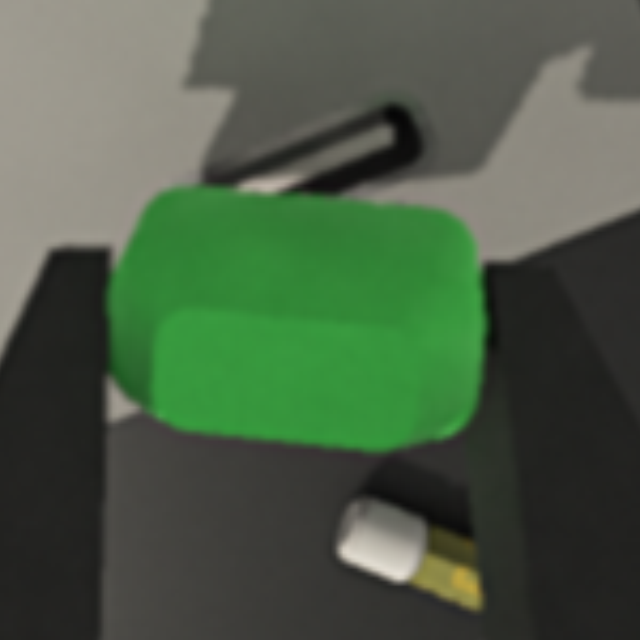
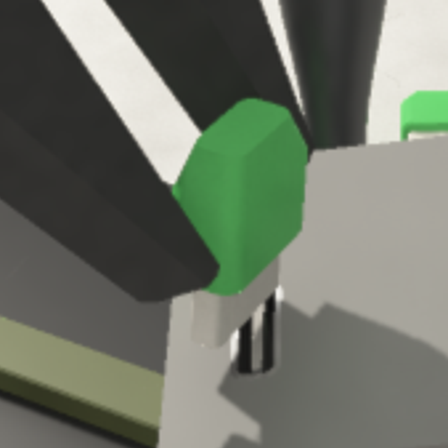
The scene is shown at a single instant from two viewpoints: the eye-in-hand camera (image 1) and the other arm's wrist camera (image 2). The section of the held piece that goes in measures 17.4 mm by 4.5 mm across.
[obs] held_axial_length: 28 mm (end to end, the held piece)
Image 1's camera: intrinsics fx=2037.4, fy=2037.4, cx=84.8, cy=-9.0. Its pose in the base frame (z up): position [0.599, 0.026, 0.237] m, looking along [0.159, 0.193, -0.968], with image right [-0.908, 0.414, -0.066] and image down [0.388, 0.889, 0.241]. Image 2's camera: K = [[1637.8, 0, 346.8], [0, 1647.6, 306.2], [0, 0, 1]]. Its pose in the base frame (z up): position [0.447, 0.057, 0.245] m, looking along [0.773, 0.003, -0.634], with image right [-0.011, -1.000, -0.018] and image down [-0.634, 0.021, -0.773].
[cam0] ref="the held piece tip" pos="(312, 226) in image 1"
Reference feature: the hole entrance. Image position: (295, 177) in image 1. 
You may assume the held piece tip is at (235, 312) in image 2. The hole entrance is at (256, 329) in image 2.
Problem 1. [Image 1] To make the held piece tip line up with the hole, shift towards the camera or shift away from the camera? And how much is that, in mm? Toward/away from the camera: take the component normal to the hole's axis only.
towards, 2 mm

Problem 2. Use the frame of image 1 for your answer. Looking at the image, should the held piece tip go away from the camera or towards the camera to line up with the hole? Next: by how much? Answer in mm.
towards, 2 mm

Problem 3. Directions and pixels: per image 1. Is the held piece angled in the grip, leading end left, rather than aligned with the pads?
no

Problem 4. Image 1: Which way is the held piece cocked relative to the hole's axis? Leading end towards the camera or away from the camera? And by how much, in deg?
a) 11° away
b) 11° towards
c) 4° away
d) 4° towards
a

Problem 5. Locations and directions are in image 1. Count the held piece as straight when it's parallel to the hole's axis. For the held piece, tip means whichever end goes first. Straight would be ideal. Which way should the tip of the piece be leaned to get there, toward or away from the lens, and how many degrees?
Toward the lens, 11°

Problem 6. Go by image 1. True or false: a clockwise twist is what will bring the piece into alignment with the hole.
False

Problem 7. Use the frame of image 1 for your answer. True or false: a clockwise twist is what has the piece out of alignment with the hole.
True

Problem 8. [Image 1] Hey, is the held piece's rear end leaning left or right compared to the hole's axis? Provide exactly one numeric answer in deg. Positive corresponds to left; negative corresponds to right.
6

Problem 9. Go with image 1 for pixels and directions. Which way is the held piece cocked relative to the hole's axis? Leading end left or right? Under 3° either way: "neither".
right
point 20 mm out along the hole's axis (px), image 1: (322, 323)
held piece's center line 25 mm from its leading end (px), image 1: (288, 360)
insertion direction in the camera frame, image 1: [0.02, -0.34, 0.94]
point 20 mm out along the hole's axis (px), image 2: (230, 207)
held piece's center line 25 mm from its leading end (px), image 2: (242, 147)
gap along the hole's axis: 3 mm
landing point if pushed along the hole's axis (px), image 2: (239, 331)
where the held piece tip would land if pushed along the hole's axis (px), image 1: (308, 205)
